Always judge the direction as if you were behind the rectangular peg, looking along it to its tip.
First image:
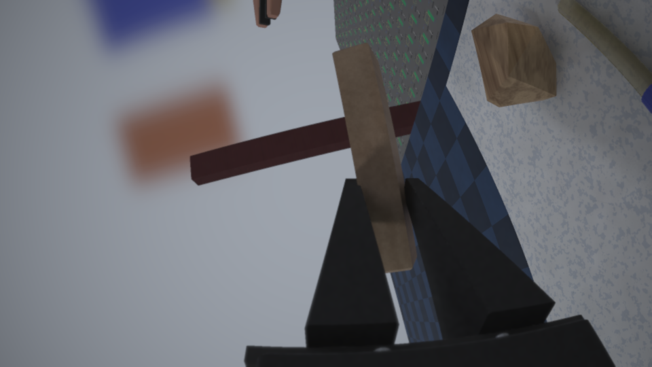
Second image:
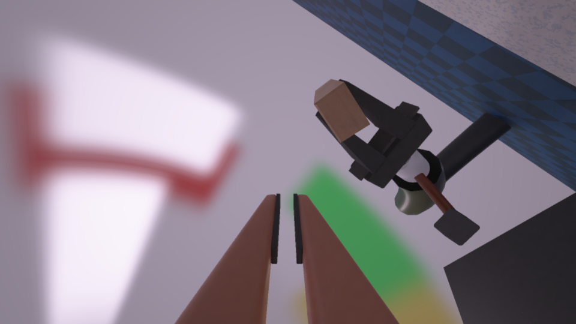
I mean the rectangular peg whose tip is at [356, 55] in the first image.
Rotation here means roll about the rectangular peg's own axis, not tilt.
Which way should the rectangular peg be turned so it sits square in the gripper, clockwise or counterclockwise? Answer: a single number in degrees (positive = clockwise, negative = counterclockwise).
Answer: 20

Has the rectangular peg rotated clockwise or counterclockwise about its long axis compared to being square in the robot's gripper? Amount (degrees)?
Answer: 20° counterclockwise
